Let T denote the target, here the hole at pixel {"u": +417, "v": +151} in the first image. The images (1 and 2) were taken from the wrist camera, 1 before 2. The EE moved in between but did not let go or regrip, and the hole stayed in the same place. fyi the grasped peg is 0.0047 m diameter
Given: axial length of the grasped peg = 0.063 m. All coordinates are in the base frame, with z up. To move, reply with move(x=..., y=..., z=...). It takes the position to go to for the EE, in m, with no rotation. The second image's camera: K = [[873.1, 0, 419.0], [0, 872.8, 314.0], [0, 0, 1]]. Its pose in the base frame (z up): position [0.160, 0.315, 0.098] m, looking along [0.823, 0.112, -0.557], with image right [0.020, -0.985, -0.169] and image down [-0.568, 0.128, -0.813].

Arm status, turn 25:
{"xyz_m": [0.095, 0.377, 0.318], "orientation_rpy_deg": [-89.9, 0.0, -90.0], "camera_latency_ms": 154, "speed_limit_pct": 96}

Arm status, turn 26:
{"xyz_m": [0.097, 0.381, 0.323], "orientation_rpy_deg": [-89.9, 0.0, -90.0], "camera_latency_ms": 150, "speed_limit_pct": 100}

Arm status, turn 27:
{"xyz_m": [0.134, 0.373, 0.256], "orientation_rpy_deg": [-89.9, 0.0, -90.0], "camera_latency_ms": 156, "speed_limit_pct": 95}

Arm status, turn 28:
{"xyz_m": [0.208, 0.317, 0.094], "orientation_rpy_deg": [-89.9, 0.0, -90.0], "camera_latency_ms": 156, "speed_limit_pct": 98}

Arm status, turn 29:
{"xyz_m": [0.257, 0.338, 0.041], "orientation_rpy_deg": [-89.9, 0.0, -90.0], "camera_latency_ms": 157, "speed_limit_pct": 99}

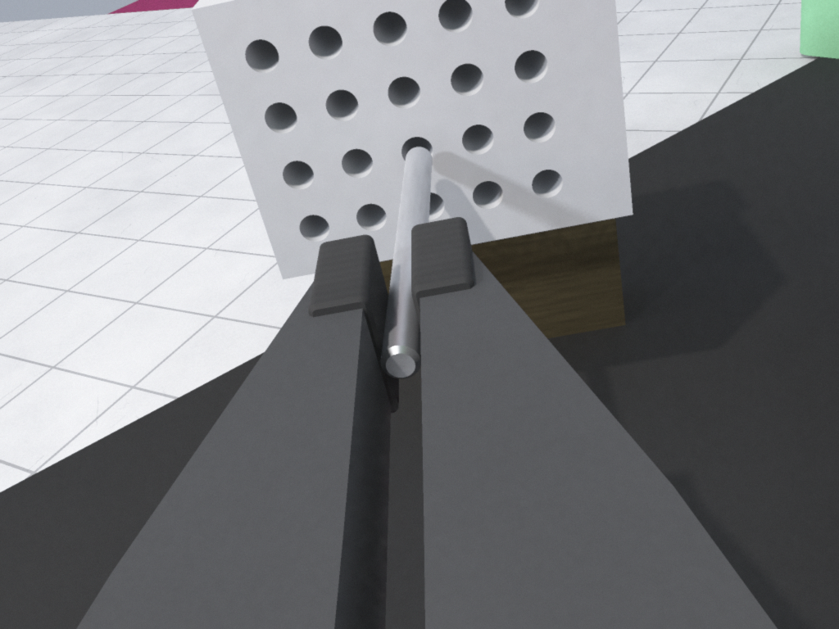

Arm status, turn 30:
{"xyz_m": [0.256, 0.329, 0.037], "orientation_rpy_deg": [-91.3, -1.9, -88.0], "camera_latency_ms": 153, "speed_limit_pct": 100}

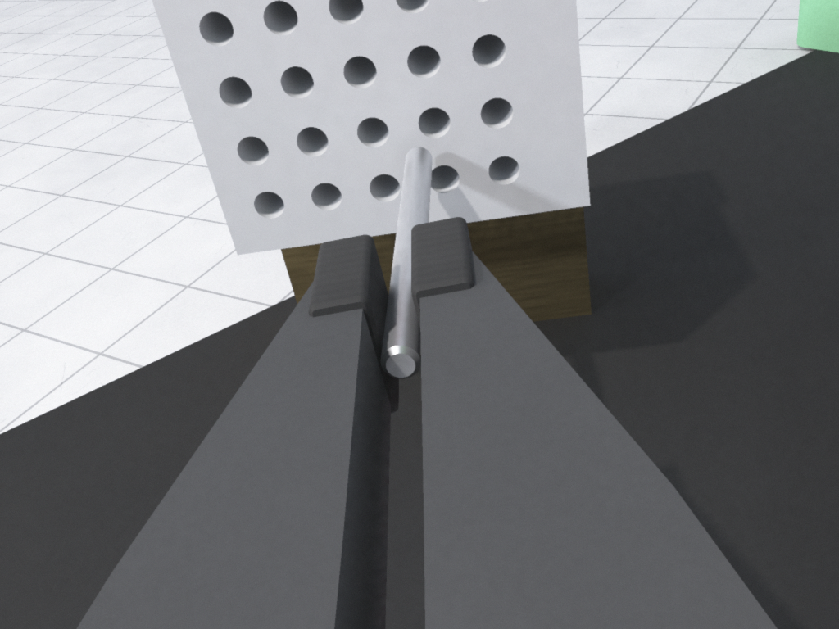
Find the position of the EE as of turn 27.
[0.134, 0.373, 0.256]

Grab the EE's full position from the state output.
[0.256, 0.329, 0.037]

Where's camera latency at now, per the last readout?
153 ms
